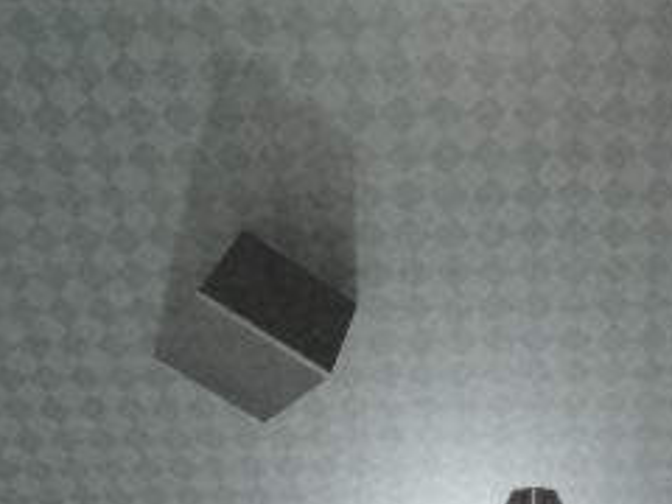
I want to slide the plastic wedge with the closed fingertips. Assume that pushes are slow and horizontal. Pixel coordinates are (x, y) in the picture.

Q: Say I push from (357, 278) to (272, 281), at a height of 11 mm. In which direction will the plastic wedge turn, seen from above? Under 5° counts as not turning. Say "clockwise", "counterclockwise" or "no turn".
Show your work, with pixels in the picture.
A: In the picture, it goes mostly left.
The center of mass is at (256, 333). Projected to the push's height, it's at (259, 327).
The push's line passes above the center of mass.
Pushing left, above the center of mass, turns it counterclockwise.
Answer: counterclockwise
